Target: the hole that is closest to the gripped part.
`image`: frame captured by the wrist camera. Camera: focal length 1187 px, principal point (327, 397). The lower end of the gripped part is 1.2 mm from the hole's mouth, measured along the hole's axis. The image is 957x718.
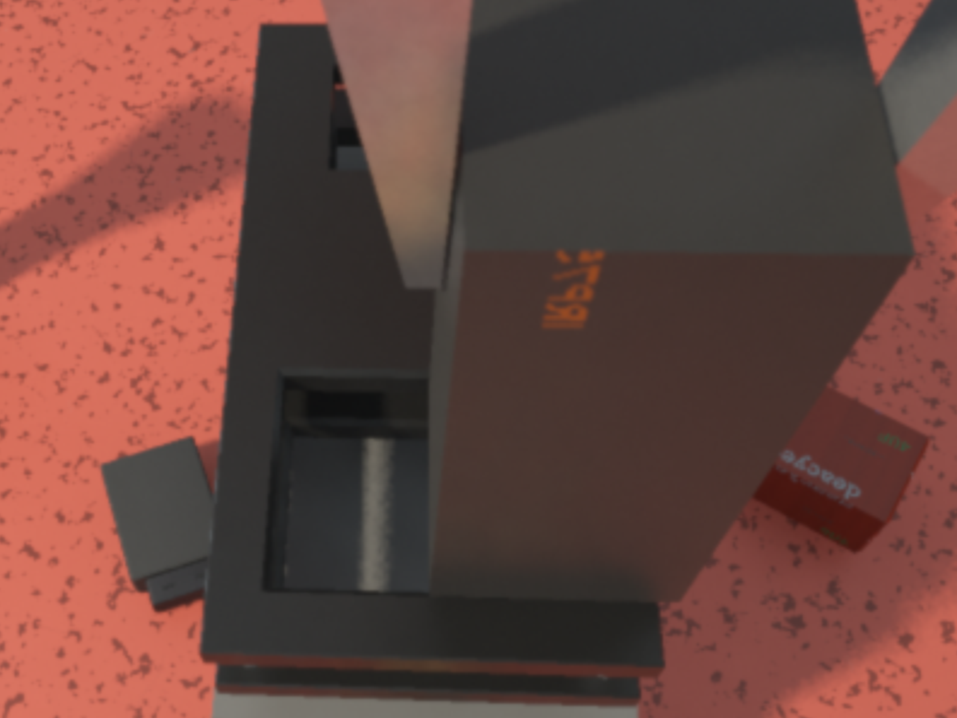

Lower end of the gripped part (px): (548, 485)
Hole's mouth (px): (392, 476)
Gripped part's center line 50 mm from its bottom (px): (601, 305)
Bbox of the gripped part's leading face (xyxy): [428, 380, 679, 602]
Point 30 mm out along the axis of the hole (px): (394, 381)
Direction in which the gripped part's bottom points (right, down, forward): [0.04, 0.47, 0.88]
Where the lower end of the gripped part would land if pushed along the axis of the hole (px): (547, 489)
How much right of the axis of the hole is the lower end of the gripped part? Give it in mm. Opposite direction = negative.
23.3
